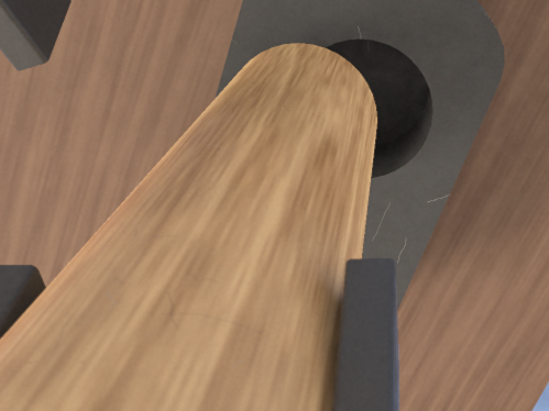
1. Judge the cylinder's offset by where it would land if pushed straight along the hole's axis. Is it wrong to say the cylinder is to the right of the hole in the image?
Yes

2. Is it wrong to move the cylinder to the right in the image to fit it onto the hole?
No

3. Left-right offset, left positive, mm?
11 mm
